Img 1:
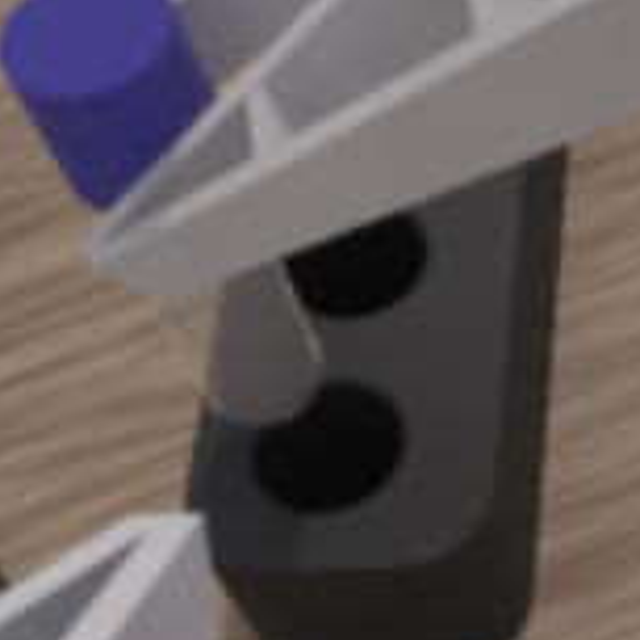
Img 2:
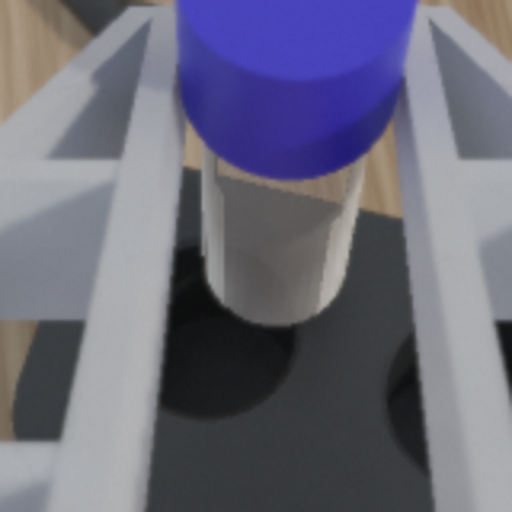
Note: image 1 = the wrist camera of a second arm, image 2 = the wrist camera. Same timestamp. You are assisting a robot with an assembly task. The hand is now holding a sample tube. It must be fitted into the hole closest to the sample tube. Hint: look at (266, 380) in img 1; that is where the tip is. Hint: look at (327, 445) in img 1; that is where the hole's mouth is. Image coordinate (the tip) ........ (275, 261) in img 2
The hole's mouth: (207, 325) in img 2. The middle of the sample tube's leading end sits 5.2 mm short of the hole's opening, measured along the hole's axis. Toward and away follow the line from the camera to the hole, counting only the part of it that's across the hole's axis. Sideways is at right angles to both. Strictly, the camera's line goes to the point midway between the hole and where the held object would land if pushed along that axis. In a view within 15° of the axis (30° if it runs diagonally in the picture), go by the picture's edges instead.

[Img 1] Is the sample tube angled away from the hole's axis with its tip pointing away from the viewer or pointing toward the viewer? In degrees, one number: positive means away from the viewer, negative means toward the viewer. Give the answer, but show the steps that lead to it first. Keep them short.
Tip at (266, 380)
30 mm back along its center line: (164, 182)
If it were straight, that would be at (167, 190)
The difference has a component of 9.2 px away from the viewer
At about 8.25 px/mm, that's 9.2 / 8.25 = 1.1 mm
Its upper end leans asin(1.1 / 30) = 2° that way, so its tip points toward the viewer
Answer: -2
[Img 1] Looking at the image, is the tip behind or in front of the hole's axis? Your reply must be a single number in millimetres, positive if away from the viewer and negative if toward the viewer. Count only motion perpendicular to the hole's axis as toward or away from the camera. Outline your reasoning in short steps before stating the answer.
Img 1: tip at (266, 380), hole at (327, 445)
Img 2: tip at (275, 261), hole at (207, 325)
Let g be the gap along the axis, d the offset away from img 1's camera, and s the offset to the right in img 1
s ≈ -2.5 mm
In img 1 it looks 8.6 mm out along the axis: 0.6 g + 0.8 d + 0.01 s = 8.6
In img 2 it looks 6.7 mm across the axis (right is positive): 1.0 d + 0.08 s = 6.7
Solving: g = 5.2 mm, d = 6.9 mm
Answer: 6.9
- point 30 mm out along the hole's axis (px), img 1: (238, 267)
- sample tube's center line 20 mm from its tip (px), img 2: (282, 166)
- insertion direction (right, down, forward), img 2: [0.00, 0.48, 0.88]
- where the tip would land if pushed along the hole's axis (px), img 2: (275, 281)
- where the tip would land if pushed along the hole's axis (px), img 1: (281, 408)
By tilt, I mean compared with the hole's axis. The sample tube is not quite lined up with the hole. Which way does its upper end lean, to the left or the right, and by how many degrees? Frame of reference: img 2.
To the right, 2°
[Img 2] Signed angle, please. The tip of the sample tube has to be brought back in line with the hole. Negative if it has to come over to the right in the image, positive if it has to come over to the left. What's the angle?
-2°
